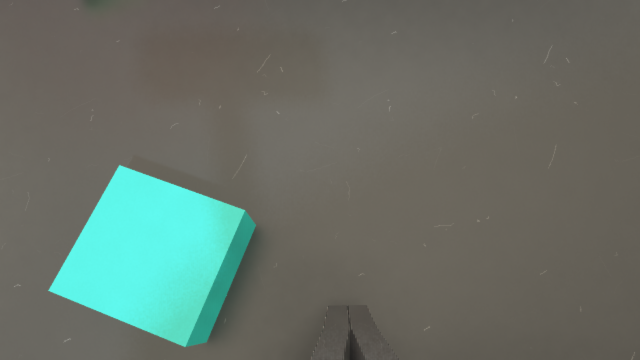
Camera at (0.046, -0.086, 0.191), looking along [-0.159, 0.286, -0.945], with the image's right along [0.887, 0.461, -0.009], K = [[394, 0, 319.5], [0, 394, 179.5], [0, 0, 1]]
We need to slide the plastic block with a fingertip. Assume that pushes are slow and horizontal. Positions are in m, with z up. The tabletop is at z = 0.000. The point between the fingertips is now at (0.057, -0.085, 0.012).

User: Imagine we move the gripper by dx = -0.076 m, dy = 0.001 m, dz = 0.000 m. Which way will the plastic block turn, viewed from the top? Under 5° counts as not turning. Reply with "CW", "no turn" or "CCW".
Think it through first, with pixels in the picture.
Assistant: The push goes from (347, 324) to (199, 240).
In the picture, it goes mostly left.
The center of mass is at (163, 254).
The push's line passes above the center of mass.
Pushing left, above the center of mass, turns it counterclockwise.
Answer: CCW

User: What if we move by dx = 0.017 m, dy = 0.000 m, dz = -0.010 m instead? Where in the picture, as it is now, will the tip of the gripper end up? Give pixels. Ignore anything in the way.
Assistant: (381, 342)

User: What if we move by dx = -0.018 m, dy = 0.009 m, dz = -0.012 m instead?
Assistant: (319, 287)
